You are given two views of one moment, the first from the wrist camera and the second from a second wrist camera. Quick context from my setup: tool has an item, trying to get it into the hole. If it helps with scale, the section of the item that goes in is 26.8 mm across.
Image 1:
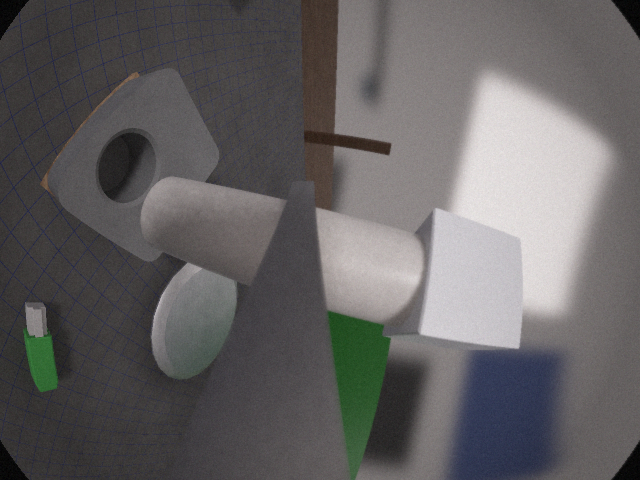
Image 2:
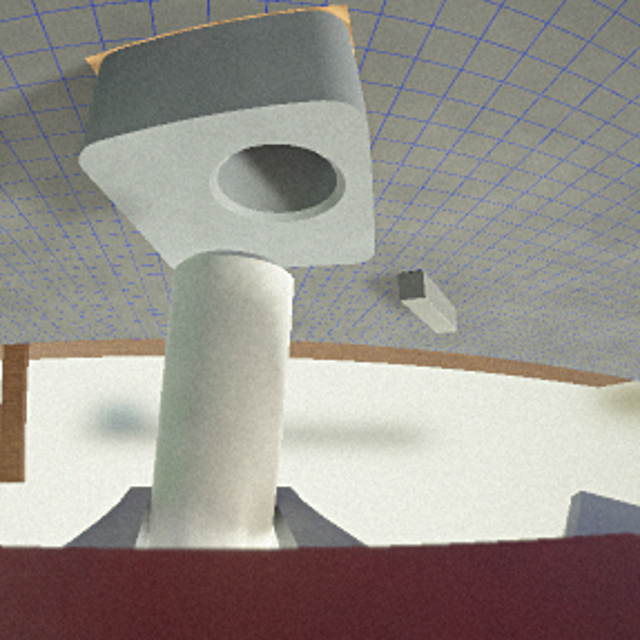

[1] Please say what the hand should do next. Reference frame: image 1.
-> Tilt the item's tail end 3.1 degrees down in the image and 6.3 degrees closer to the camera, pivoting on its leading end. Shift the item 12 mm up in the image and 5 mm closer to the camera. Then guide it straight in.
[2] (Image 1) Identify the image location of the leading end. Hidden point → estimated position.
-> (164, 212)
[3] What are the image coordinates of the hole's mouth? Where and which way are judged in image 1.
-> (130, 168)
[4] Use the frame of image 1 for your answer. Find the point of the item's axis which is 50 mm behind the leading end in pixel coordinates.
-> (290, 249)
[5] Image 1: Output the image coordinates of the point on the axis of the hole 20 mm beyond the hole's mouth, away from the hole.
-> (152, 174)
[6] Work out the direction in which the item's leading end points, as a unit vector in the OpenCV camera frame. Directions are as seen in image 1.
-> [-0.96, -0.26, 0.11]
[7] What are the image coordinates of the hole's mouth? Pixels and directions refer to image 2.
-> (277, 187)
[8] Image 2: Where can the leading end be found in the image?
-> (234, 270)
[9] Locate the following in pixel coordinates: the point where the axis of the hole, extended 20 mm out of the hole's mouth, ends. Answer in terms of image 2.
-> (279, 250)
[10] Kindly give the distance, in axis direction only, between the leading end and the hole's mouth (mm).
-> 30 mm
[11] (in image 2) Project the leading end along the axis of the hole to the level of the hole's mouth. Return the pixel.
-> (236, 169)
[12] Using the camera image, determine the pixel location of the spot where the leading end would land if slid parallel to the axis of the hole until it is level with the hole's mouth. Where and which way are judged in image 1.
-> (129, 197)
